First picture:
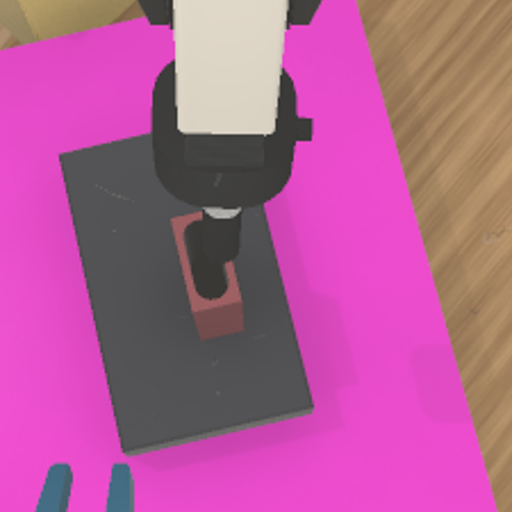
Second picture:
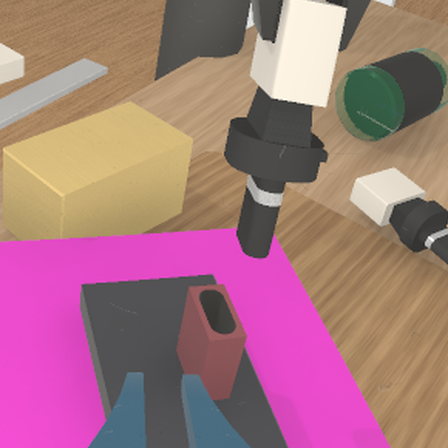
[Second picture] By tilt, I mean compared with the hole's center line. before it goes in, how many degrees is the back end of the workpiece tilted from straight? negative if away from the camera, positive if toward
-17°

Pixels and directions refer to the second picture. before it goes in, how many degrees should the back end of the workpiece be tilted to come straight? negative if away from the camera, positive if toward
+17°

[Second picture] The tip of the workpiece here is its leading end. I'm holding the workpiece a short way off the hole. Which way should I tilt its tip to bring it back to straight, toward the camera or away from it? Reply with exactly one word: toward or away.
away

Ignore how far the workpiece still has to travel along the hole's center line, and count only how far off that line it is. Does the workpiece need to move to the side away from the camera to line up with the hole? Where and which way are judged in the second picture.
Yes

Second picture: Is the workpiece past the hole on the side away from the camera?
No

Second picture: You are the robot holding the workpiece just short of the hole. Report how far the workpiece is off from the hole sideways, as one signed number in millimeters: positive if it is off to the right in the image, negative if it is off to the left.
+5 mm

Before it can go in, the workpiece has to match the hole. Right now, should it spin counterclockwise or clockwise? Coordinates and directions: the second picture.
counterclockwise

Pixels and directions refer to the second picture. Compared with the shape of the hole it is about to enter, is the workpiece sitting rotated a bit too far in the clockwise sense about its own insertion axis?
Yes

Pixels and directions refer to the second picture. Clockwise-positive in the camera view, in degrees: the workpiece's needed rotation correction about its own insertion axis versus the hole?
-13°
